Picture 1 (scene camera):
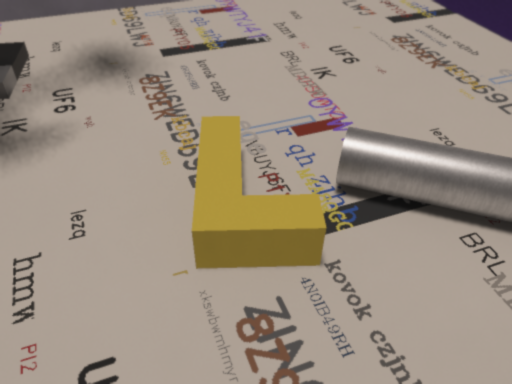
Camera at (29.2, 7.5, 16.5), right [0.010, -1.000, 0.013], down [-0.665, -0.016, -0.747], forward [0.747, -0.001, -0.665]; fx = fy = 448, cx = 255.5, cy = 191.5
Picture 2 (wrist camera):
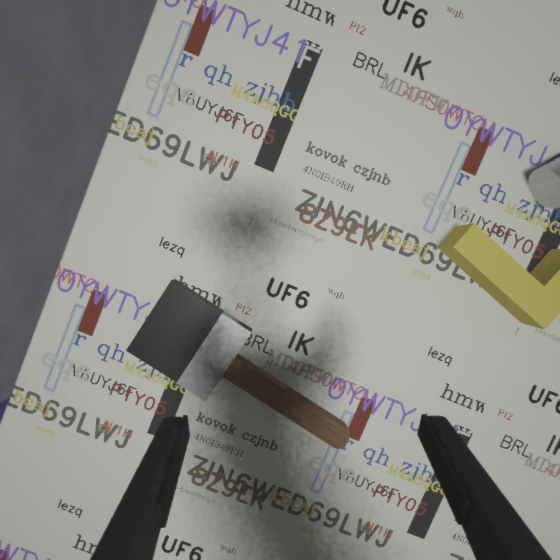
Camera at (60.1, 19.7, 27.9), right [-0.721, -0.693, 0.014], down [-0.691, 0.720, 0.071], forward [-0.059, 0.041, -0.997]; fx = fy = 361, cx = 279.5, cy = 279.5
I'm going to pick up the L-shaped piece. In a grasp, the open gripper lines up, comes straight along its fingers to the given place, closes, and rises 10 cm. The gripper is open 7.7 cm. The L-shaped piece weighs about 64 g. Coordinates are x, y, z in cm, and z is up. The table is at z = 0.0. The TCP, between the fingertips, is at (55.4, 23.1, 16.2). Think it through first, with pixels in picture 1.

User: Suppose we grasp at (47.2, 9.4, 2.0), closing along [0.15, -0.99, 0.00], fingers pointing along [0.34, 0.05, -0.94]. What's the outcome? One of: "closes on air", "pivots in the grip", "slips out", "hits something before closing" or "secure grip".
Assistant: Open fingertips: (141, 175) and (291, 163)
Their height above the table: 2.0 cm
Way in: clear.
The fingers overlap it by 0.7 cm from their tips.
Width at the pads: 2.2 cm
Once gripped, the pads press on it about 5° from head-on.
Weight: about 64 g
Center of mass: (236, 196)
The pads can hold that.
Answer: secure grip
